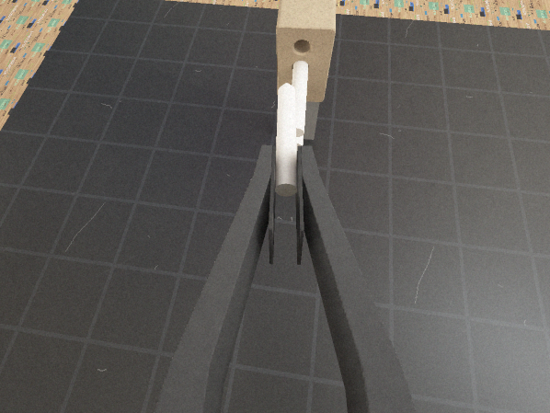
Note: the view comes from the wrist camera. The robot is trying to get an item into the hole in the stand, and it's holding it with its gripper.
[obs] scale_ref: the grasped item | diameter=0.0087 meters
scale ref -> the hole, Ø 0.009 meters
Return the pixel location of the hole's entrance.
[302, 47]

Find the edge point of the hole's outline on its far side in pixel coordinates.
[301, 54]

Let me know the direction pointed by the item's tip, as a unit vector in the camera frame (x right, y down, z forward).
[0.03, -0.80, 0.60]

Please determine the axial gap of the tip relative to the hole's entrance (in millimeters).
27

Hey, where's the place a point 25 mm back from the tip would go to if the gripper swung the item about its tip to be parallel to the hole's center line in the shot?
[282, 125]

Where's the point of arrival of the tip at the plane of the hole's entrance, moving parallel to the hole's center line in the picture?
[290, 46]

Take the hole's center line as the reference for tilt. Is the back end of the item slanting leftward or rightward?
It slants rightward.

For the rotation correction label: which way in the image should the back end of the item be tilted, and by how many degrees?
Left, 3°

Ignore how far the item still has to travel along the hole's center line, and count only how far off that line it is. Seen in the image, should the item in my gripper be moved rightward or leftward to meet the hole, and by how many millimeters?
Rightward, 6 mm

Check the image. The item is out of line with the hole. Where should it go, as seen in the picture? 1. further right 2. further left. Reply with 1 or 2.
1

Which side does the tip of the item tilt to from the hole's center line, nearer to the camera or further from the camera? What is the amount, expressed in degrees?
11 degrees further

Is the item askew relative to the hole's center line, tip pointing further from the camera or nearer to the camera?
further

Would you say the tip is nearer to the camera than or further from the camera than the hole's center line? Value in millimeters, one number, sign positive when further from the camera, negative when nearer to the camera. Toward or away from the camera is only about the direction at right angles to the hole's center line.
-1

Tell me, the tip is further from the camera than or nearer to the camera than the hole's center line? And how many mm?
1 mm nearer
